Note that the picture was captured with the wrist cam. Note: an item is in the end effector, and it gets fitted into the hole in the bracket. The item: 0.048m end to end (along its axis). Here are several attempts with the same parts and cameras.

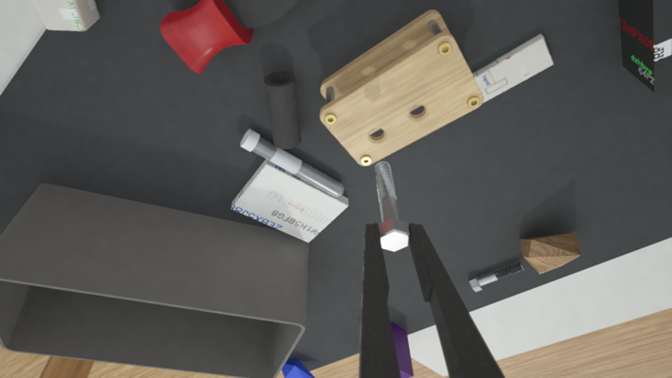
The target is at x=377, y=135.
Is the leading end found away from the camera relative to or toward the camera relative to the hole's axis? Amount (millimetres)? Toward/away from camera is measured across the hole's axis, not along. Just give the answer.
0 mm
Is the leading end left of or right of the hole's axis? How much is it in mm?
0 mm
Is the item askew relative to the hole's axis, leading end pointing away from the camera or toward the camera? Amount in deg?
0°
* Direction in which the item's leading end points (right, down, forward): [-0.01, -0.69, 0.73]
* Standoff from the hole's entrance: 26 mm

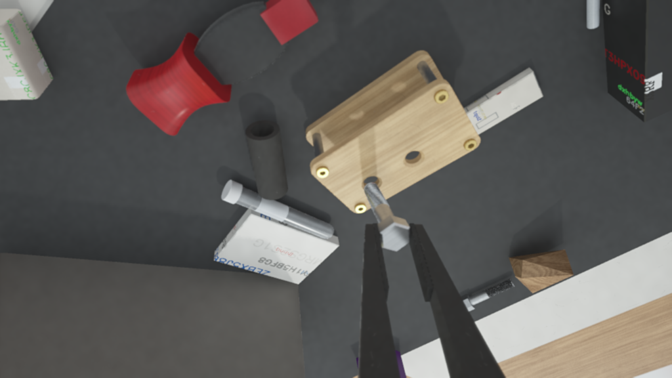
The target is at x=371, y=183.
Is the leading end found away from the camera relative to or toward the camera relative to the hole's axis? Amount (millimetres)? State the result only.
Away, 2 mm
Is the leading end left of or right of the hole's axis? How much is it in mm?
Left, 1 mm
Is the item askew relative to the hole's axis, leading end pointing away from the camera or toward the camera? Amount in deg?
Away, 18°
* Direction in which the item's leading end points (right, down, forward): [-0.13, -0.42, 0.90]
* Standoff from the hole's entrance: 2 mm

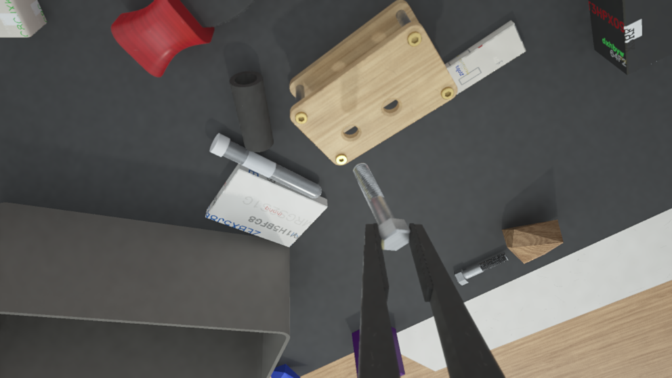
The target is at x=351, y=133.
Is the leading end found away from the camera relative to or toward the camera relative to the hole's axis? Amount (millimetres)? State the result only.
Away, 6 mm
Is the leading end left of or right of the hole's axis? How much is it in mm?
Right, 1 mm
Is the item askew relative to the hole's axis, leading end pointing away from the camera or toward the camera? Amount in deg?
Toward, 2°
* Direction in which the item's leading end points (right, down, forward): [-0.27, -0.66, 0.70]
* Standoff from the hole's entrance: 23 mm

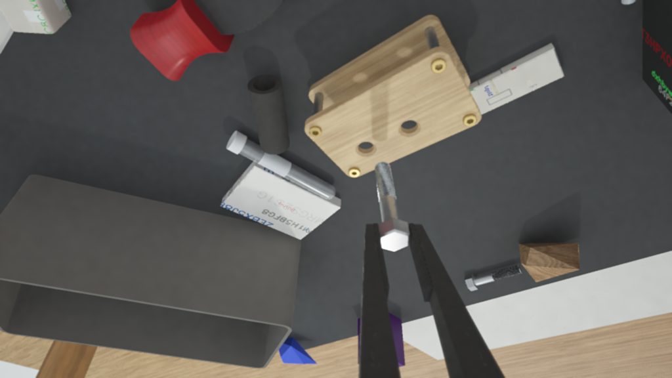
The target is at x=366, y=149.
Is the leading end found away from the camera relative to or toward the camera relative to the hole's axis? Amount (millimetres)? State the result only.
Away, 2 mm
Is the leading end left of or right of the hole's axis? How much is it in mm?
Right, 8 mm
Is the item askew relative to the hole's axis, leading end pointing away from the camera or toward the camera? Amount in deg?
Away, 5°
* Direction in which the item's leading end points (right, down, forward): [-0.01, -0.69, 0.73]
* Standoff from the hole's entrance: 11 mm

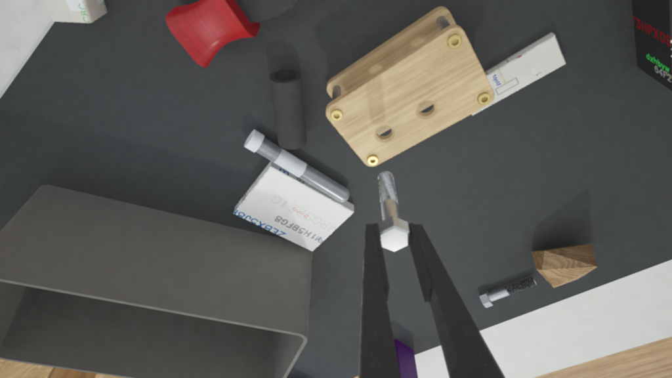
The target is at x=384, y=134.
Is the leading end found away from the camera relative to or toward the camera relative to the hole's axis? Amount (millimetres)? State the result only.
Away, 12 mm
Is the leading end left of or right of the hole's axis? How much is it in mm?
Left, 3 mm
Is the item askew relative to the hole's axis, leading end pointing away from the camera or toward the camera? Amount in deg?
Away, 6°
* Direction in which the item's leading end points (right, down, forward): [0.04, -0.56, 0.83]
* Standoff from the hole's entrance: 22 mm

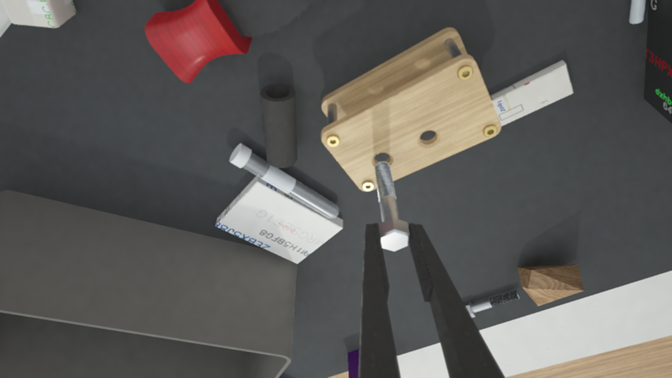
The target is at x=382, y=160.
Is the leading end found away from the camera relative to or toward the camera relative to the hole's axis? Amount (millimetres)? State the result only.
Away, 2 mm
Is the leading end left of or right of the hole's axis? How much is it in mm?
Left, 1 mm
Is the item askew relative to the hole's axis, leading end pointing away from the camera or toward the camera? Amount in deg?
0°
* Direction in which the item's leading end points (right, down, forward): [-0.01, -0.69, 0.73]
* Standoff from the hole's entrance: 2 mm
